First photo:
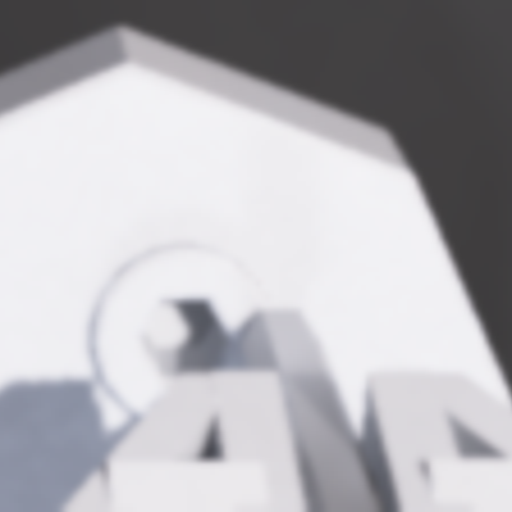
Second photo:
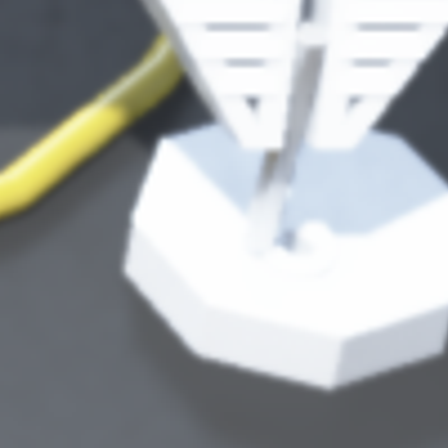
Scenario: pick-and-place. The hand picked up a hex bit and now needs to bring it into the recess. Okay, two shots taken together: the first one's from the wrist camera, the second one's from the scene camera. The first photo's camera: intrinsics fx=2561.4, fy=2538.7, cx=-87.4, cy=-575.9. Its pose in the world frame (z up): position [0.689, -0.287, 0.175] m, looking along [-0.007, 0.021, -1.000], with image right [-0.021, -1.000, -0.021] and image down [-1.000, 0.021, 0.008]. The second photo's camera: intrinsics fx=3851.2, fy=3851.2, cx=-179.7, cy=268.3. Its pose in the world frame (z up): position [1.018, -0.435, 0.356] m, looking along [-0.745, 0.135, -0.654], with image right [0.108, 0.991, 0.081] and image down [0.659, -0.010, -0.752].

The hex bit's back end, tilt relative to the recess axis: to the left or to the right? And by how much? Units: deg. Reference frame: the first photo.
0°

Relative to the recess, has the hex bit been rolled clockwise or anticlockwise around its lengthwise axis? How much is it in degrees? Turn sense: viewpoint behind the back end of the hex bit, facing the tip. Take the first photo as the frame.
0°

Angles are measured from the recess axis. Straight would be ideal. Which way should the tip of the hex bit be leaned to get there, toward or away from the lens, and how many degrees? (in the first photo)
Toward the lens, 4°

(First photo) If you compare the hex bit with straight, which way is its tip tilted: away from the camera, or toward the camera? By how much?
Away from the camera, 4 degrees

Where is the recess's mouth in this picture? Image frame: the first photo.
(185, 341)

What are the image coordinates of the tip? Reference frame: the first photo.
(281, 341)

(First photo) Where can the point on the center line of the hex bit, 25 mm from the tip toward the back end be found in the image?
(330, 488)

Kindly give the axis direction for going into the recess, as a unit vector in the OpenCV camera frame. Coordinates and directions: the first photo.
[0.02, -0.01, 1.00]

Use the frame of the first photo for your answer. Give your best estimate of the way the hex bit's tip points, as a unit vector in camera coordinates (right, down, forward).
[0.04, 0.06, 1.00]

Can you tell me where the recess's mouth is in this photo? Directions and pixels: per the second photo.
(298, 244)

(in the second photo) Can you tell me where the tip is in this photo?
(258, 243)

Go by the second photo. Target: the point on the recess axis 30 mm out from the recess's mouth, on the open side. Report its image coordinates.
(335, 71)

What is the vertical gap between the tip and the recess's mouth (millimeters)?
0.3 mm

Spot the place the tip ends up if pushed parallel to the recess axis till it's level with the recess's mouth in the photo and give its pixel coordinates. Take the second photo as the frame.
(257, 245)

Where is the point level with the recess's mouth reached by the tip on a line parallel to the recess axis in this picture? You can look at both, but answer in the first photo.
(280, 339)
